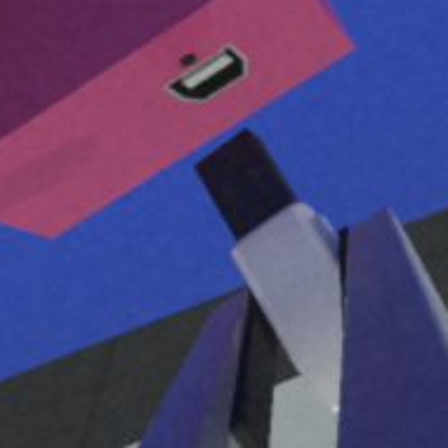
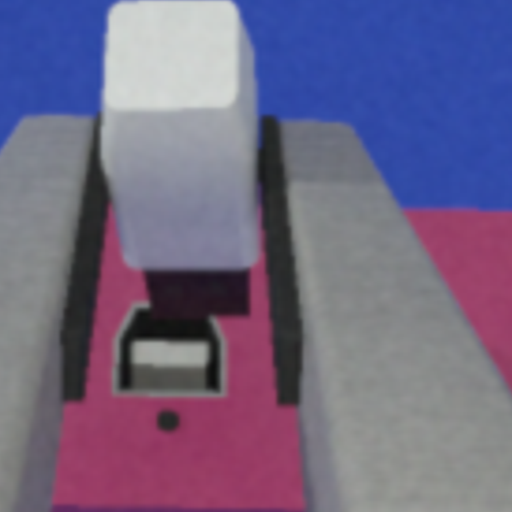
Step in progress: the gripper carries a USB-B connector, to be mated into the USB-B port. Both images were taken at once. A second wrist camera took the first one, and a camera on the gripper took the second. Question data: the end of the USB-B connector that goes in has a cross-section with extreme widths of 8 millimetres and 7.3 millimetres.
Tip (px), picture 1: (231, 154)
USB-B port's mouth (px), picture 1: (210, 77)
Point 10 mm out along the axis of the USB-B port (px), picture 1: (245, 144)
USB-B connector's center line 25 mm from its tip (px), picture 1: (332, 324)
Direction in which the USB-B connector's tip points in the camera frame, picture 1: [-0.49, -0.81, 0.33]
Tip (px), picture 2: (201, 279)
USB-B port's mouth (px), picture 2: (169, 349)
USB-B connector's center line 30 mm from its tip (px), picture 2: (176, 86)
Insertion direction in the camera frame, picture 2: [-0.03, 0.56, 0.83]
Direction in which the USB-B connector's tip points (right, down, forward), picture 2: [0.05, 0.52, 0.86]
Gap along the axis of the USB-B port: 9.2 mm
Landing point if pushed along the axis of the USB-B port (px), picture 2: (199, 330)
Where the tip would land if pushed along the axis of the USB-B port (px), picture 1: (200, 92)

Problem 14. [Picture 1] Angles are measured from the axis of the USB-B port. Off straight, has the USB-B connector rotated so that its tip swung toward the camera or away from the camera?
Away from the camera

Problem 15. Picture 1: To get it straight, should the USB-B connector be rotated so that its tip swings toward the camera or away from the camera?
Toward the camera

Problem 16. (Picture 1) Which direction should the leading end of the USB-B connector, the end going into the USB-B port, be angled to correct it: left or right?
right

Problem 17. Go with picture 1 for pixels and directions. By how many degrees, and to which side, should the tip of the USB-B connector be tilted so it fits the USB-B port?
4° to the right

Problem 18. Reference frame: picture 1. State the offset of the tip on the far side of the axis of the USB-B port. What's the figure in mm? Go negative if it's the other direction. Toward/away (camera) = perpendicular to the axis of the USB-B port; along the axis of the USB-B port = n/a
2.4

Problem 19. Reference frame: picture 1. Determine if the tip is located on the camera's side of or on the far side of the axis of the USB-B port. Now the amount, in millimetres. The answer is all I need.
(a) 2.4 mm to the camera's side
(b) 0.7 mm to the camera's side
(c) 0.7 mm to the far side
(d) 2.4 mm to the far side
d

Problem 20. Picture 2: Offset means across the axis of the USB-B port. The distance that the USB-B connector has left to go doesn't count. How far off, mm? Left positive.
-2.5 mm
